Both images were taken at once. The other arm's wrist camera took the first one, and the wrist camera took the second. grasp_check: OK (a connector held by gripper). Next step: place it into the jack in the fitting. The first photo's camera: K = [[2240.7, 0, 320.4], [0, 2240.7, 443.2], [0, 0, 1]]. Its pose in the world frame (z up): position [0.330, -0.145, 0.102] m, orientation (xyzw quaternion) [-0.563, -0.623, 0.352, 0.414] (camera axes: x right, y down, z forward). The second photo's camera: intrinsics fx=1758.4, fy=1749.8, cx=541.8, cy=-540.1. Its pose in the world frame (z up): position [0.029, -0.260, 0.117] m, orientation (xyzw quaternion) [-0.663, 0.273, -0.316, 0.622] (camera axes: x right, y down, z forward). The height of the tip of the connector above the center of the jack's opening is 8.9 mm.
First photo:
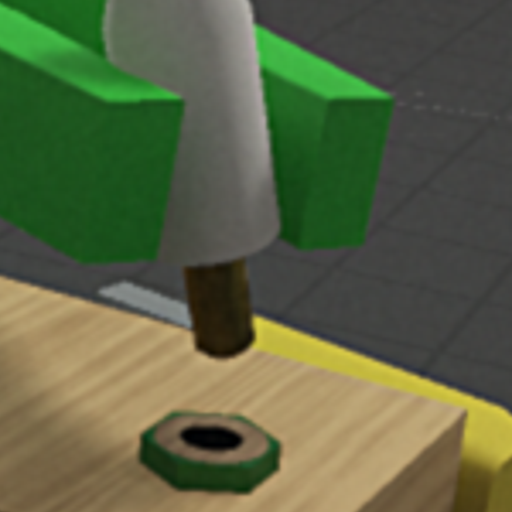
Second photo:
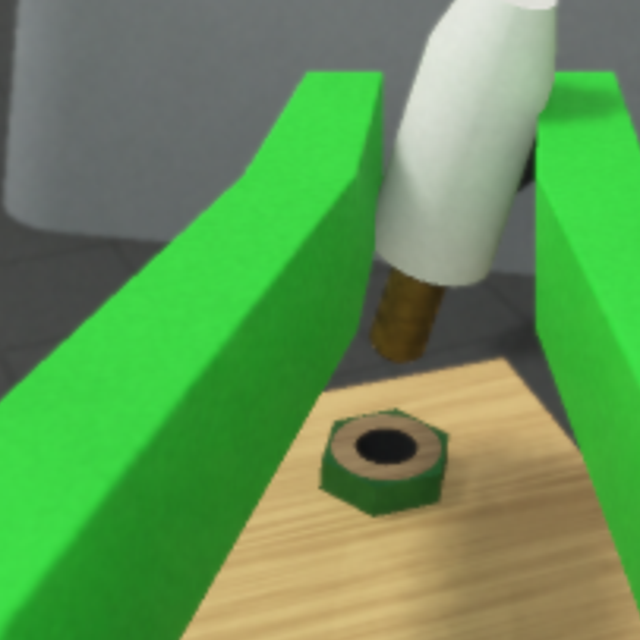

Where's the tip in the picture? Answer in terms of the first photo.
(226, 349)
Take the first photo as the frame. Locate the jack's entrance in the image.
(211, 438)
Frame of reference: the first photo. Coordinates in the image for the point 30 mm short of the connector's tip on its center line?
(177, 21)
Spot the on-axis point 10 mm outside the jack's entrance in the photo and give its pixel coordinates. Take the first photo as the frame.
(222, 334)
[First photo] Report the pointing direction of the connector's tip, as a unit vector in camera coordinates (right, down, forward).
[0.11, 0.87, 0.49]
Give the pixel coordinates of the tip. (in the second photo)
(394, 349)
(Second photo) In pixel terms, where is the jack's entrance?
(386, 446)
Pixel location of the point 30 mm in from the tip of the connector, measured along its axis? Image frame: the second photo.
(491, 59)
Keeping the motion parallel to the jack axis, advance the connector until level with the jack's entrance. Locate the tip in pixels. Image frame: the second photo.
(387, 442)
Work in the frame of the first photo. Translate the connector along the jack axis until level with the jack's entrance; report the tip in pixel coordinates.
(216, 441)
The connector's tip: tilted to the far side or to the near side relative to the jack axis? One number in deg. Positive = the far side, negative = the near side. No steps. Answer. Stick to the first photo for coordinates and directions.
5.1
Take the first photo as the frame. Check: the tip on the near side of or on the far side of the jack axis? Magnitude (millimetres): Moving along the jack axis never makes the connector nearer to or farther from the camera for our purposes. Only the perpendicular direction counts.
near side, 0.5 mm
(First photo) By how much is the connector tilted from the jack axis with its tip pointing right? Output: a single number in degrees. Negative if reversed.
13.2
